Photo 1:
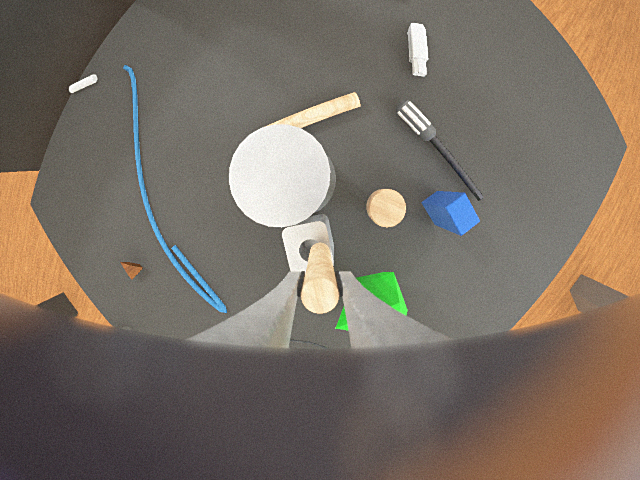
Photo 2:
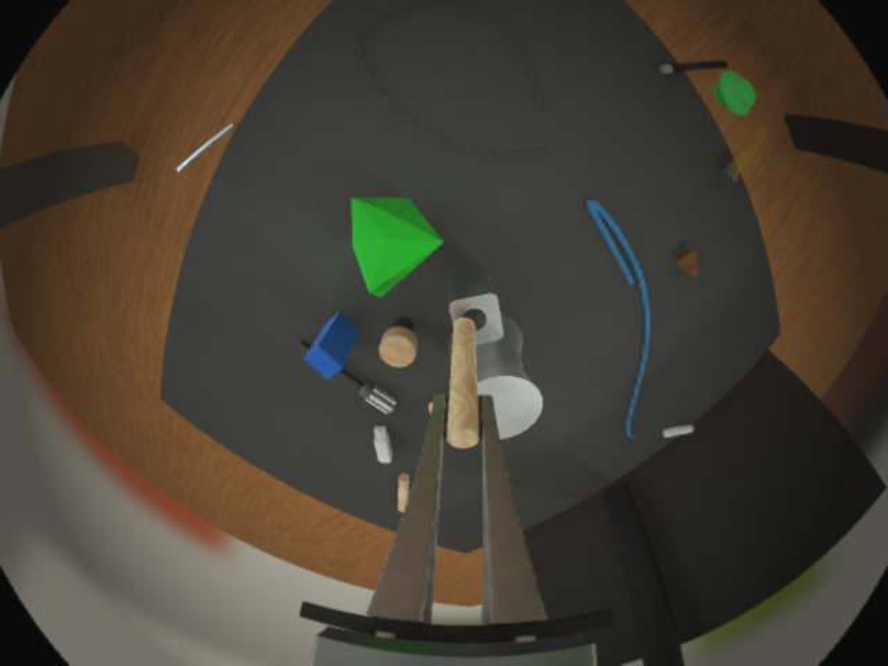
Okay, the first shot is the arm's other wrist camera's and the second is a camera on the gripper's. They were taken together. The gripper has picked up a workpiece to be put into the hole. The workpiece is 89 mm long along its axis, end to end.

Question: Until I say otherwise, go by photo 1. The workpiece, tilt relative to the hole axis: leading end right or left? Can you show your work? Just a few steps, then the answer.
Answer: Leading end at (319, 252)
50 mm back along its center line: (319, 270)
If it were straight, that would be at (314, 276)
The difference has a component of 5.8 px right
At about 1.98 px/mm, that's 5.8 / 1.98 = 2.9 mm
Its back end leans asin(2.9 / 50) = 3° that way, so its leading end points left
Answer: left
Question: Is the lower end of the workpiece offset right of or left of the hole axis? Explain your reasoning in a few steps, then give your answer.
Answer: Leading end at (319, 252), hole at (310, 250)
Gap along the axis ≈ 7.6 mm
Pushed straight in, it lands at (320, 249)
Its miss has a component of 9.9 px right
Scale that way ≈ 1.4 px/mm
Offset = 9.9 / 1.4 = 7.1 mm
Answer: right
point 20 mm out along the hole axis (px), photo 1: (307, 258)
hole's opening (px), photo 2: (474, 319)
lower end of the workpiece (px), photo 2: (464, 326)
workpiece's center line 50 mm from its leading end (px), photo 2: (463, 378)
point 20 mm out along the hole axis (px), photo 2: (477, 335)
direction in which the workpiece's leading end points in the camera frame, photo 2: [0.06, -0.55, 0.83]
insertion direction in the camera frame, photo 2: [0.00, -0.50, 0.87]
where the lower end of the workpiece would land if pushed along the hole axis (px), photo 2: (463, 321)
